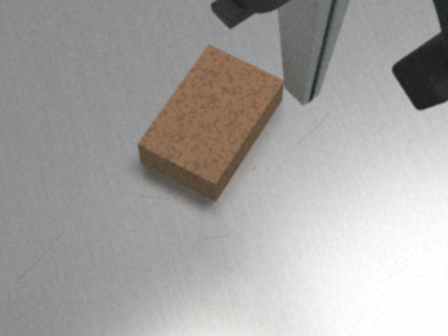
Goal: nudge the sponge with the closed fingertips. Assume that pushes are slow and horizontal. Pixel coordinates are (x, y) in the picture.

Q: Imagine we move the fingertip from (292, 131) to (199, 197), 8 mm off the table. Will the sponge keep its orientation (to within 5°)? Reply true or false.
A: false
